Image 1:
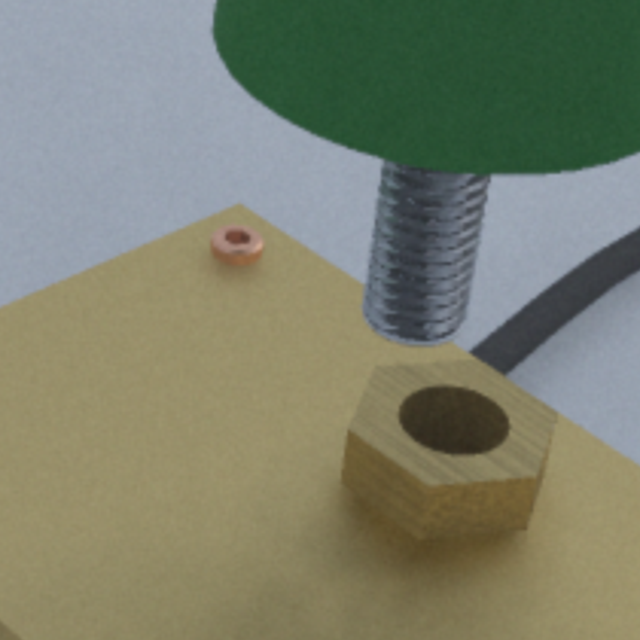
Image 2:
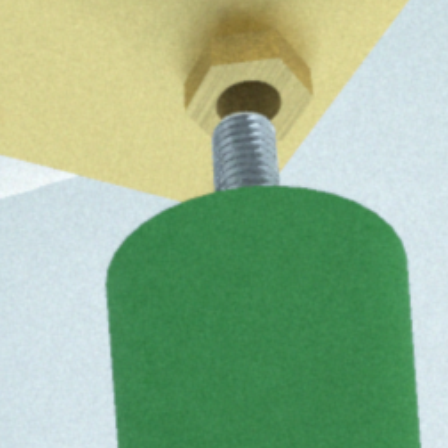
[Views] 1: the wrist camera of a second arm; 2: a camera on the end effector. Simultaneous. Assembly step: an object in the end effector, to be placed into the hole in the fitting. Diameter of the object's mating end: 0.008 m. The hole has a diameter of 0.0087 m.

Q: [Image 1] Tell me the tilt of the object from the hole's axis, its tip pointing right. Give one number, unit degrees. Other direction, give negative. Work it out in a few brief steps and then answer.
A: Tip at (413, 318)
20 mm back along its center line: (449, 84)
If it were straight, that would be at (449, 84)
The difference has a component of 0.0 px left
At about 14.49 px/mm, that's 0.0 / 14.49 = 0.0 mm
Its tail end leans asin(0.0 / 20) = 0° that way
So: 0

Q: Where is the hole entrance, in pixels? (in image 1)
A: (454, 420)

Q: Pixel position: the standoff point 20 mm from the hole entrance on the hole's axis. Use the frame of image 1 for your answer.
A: (492, 200)

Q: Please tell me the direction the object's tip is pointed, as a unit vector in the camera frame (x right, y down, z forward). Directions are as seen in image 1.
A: [-0.10, 0.80, 0.59]

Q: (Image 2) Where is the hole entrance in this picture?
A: (248, 105)

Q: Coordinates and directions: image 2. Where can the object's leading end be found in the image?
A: (242, 133)

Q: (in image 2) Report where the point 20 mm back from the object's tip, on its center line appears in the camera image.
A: (252, 263)

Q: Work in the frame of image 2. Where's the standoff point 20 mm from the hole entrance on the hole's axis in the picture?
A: (258, 223)

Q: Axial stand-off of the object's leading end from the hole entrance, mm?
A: 9.0 mm

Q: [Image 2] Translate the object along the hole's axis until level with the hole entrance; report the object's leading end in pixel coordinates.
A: (239, 82)

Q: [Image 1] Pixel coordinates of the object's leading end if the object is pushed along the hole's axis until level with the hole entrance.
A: (398, 414)
